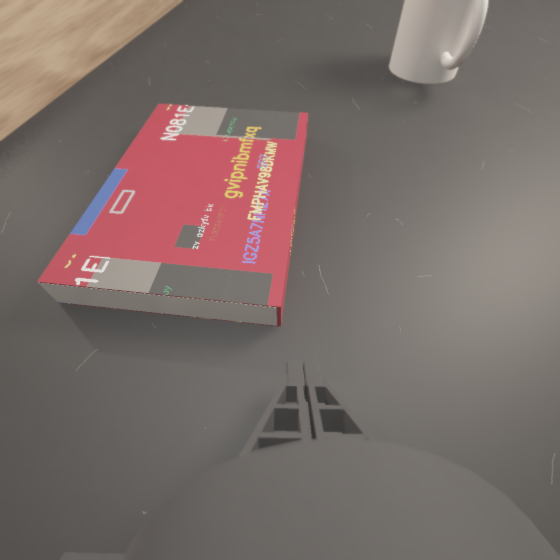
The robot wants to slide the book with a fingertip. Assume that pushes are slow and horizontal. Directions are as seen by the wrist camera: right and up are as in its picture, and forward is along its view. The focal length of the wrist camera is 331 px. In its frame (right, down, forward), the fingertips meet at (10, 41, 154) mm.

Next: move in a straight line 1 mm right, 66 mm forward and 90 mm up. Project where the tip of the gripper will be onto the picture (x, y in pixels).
(296, 206)

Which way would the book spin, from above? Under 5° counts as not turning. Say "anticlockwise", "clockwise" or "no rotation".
no rotation

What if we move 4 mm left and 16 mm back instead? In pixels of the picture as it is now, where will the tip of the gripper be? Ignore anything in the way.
(295, 379)

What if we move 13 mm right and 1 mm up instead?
(330, 366)
